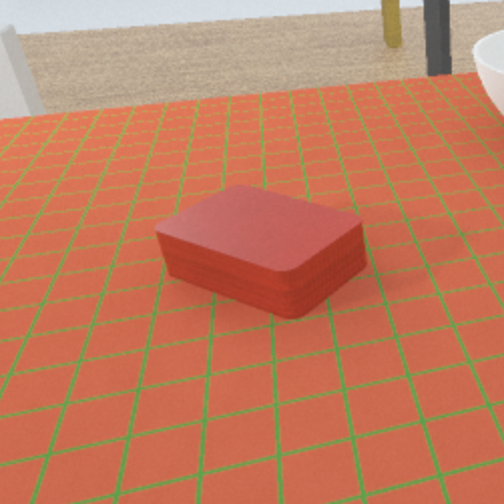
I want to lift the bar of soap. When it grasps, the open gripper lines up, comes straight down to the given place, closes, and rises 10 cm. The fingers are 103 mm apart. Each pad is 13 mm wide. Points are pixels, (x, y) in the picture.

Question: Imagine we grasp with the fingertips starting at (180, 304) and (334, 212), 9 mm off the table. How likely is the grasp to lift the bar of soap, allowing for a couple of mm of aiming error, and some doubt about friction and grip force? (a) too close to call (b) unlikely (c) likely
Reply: c
